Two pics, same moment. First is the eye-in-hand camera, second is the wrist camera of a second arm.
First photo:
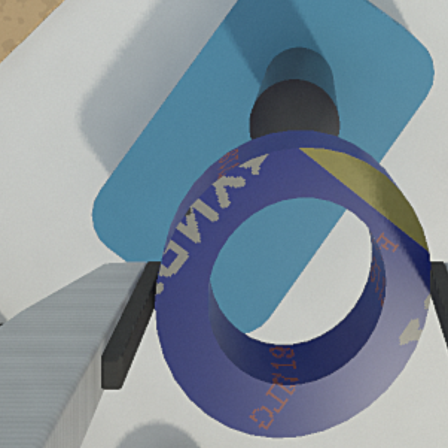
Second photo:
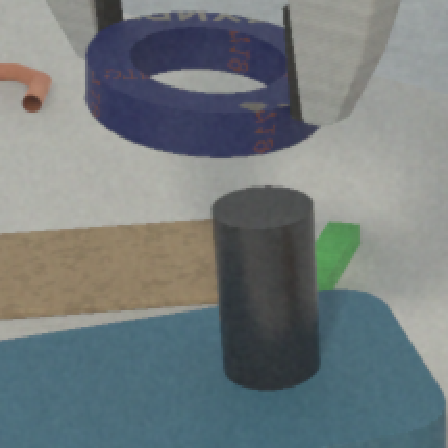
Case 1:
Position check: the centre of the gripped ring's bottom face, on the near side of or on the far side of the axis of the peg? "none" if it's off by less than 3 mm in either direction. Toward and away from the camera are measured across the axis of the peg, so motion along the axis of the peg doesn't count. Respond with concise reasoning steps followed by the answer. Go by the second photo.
The second photo: leading end at x=206, y=102, peg at x=262, y=206
The first photo: leading end at x=292, y=258, peg at x=294, y=125
Let g be the gap along the axis, d the offset away from the second photo's camera, and s the offset to the right in the second photo
s ≈ -8.1 mm
In the second photo it looks 17.3 mm out along the axis: 0.91 g + 0.42 d + 0.01 s = 17.3
In the first photo it looks 1.8 mm across the axis (right is positive): -0.77 d + 0.64 s = 1.8
Solving: g = 23.3 mm, d = -9.1 mm
Answer: near side

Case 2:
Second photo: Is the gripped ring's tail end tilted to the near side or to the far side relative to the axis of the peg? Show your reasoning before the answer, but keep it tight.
If it were straight, the gripped ring would be seen about 70° from end-on
It's seen about 64° from end-on
Its tail end leans 70 - 64 = 6° to the near side, so its leading end points to the far side
Answer: near side

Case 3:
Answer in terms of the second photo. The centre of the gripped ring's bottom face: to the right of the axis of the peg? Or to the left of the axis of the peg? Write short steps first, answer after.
Leading end at x=206, y=102, peg at x=262, y=206
Gap along the axis ≈ 23.2 mm
Pushed straight on, it lands at x=216, y=232
Its miss has a component of 47.5 px left
Scale that way ≈ 5.87 px/mm
Offset = 47.5 / 5.87 = 8.1 mm
Answer: left

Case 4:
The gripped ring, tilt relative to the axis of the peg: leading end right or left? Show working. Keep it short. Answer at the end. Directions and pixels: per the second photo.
Leading end at x=206, y=102
10 mm back along its center line: x=210, y=44
If it were straight, that would be at x=202, y=42
The difference has a component of 8.1 px right
At about 6.39 px/mm, that's 8.1 / 6.39 = 1.3 mm
Its tail end leans asin(1.3 / 10) = 7° that way, so its leading end points left
Answer: left
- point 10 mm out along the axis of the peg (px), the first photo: x=292, y=144
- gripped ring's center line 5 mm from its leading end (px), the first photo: x=296, y=278
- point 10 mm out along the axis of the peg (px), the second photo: x=259, y=153
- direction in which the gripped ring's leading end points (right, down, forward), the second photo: [-0.11, 0.86, 0.50]
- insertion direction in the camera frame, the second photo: [0.03, 0.91, 0.42]
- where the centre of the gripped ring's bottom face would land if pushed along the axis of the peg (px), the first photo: x=297, y=188

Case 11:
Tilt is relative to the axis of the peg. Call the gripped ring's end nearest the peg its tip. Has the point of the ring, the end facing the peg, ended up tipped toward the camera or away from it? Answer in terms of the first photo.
Away from it

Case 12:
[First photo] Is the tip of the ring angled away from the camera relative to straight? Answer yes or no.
yes
